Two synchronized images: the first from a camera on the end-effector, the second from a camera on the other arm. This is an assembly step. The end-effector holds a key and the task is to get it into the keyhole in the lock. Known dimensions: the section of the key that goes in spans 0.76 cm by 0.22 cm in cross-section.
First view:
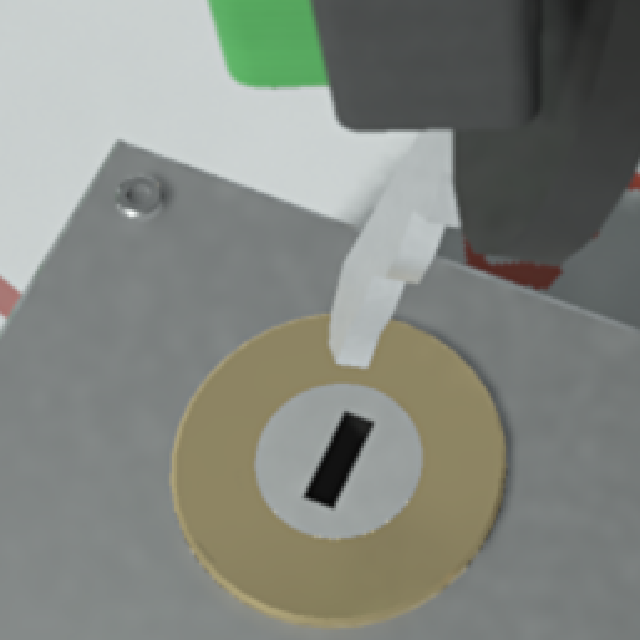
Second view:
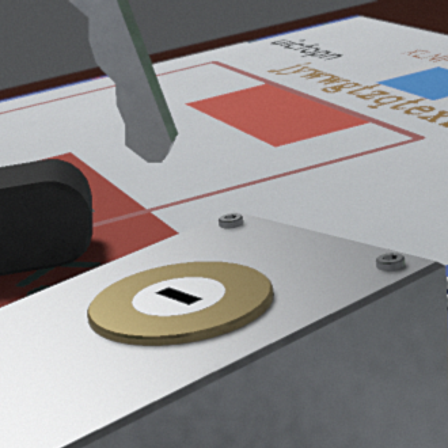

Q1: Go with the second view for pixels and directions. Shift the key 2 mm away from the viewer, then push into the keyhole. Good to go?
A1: No. Swing the key's top 12° to the right and 13° away from the viewer, pivoting on its lower end. Twist it 21° clockwise, as seen from its top. Then make that move, and slide it straight in.

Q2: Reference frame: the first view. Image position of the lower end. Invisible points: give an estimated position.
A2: (345, 331)

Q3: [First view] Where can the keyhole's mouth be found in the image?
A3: (339, 459)

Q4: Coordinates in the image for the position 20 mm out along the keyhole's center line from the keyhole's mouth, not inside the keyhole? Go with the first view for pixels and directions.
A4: (320, 355)

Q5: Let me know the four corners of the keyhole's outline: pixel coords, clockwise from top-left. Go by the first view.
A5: (344, 410), (375, 422), (333, 510), (302, 497)

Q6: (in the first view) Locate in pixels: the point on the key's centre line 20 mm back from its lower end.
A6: (422, 209)

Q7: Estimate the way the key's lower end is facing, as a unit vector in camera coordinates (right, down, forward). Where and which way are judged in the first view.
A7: [-0.34, 0.39, 0.86]

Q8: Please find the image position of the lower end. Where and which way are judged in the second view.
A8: (158, 158)

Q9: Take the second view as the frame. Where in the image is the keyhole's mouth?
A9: (178, 296)

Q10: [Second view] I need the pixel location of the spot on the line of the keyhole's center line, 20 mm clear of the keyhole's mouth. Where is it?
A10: (158, 164)

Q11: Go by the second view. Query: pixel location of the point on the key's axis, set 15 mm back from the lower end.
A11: (120, 61)

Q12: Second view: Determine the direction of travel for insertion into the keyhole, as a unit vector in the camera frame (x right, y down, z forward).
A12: [0.17, 0.88, 0.44]

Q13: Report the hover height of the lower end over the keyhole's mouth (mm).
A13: 21

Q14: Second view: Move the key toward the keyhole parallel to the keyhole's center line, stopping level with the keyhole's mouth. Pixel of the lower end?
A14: (179, 301)

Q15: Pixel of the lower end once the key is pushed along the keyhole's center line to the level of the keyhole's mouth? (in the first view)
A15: (361, 446)

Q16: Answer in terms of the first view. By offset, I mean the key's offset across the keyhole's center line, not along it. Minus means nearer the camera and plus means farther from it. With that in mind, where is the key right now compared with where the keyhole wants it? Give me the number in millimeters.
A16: +1 mm

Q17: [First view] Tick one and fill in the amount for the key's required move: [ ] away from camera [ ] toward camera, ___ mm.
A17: Toward camera, 1 mm
